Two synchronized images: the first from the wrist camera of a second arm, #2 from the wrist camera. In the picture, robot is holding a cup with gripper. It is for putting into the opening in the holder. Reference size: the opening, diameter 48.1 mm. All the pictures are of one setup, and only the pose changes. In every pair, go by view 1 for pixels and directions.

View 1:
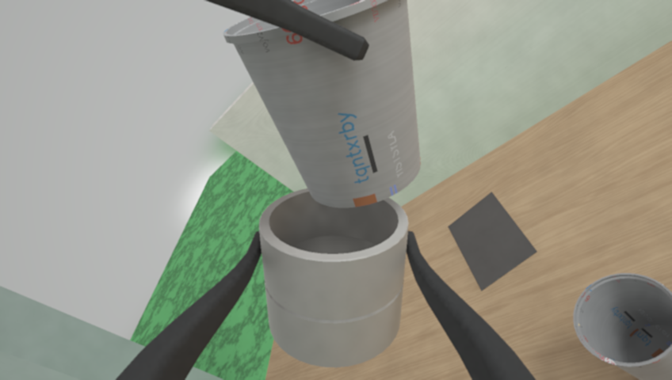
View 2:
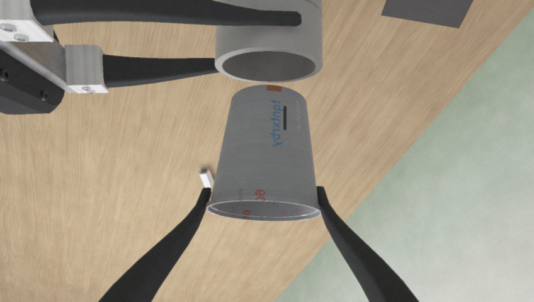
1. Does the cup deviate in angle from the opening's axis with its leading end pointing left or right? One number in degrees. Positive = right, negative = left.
15
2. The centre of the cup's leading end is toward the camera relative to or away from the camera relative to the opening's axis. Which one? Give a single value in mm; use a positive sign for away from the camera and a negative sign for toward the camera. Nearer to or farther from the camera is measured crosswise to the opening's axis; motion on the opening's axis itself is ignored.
2.4
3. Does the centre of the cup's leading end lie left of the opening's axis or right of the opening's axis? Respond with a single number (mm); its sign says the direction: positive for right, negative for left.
10.8
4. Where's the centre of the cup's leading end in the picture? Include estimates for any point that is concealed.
(363, 173)
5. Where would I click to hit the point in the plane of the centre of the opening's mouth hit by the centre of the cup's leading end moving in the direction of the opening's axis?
(362, 213)
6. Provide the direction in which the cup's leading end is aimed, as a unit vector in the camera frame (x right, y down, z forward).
[0.26, 0.82, 0.50]

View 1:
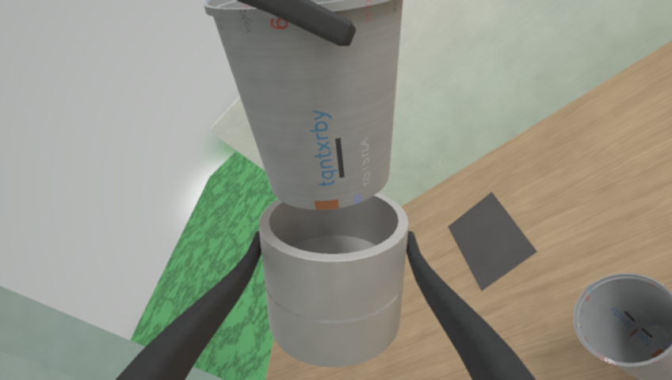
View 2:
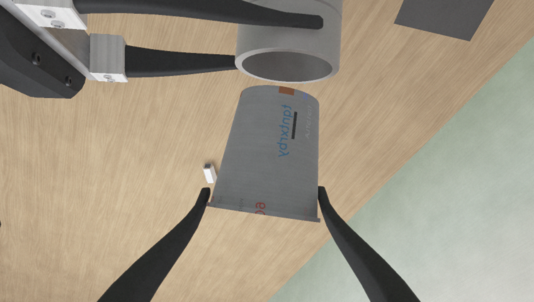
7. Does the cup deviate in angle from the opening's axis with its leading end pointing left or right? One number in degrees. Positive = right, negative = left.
5
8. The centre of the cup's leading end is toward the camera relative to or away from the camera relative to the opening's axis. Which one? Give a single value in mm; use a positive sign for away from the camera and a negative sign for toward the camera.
-2.9
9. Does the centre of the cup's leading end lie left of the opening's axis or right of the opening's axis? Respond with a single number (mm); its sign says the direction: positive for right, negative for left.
-1.3
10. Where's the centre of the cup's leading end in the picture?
(329, 175)
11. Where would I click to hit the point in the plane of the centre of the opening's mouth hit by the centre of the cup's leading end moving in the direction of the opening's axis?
(330, 220)
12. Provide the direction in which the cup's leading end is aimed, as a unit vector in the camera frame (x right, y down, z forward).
[0.09, 0.85, 0.52]

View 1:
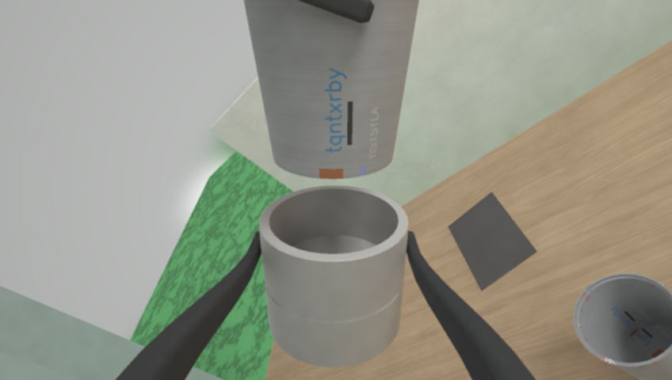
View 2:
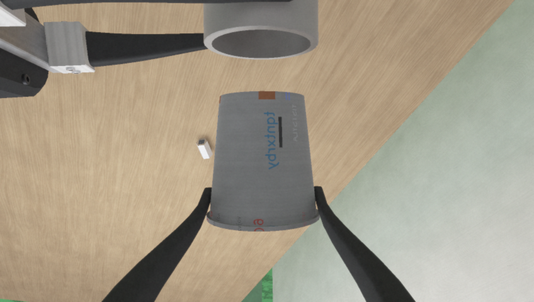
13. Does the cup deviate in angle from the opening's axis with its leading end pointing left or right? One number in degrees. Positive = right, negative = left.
0
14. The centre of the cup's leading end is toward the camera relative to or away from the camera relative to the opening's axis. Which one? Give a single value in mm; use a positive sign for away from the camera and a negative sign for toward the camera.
0.0
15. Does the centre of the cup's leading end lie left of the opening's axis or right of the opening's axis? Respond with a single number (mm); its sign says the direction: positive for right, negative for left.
0.0
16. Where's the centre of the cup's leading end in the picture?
(333, 154)
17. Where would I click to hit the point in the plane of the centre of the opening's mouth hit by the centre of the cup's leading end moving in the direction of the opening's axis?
(334, 216)
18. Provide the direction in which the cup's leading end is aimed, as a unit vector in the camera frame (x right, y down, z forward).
[0.00, 0.90, 0.44]

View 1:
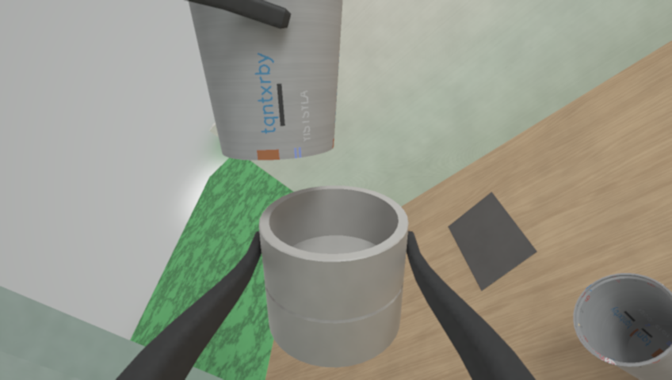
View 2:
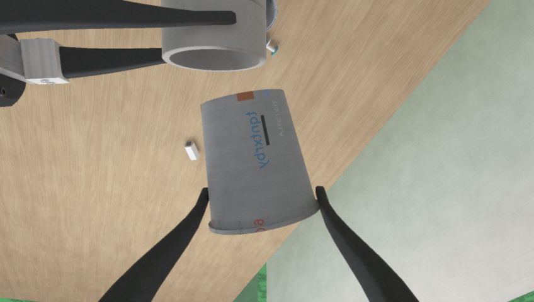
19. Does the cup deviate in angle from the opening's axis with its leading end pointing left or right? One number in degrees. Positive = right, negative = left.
1
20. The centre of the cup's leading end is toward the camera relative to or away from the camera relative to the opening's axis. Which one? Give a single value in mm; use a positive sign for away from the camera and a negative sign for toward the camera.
13.7
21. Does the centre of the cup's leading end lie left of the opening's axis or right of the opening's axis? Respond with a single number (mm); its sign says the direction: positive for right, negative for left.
-19.4
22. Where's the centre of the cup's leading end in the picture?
(278, 148)
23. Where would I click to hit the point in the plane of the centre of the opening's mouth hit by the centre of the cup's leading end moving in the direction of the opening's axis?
(282, 202)
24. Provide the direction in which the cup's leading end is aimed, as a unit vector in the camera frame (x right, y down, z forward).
[0.03, 0.96, 0.27]
